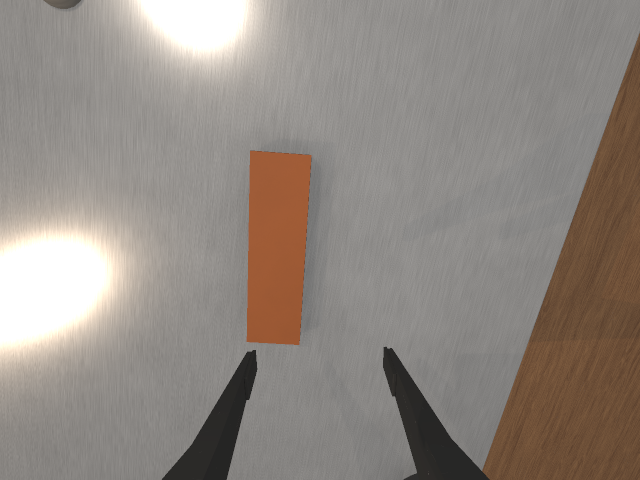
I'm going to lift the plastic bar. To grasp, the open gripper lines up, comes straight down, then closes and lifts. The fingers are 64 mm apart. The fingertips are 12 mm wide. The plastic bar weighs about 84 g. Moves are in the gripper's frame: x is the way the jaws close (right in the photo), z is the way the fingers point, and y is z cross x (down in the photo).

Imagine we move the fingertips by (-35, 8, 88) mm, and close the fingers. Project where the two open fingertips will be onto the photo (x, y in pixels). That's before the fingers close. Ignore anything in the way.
(231, 301) and (314, 299)

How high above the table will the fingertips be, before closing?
6 mm

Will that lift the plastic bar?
Yes

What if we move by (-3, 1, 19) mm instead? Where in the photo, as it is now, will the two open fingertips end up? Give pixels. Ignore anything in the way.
(257, 341) and (371, 338)

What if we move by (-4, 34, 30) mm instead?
(262, 379) and (365, 376)
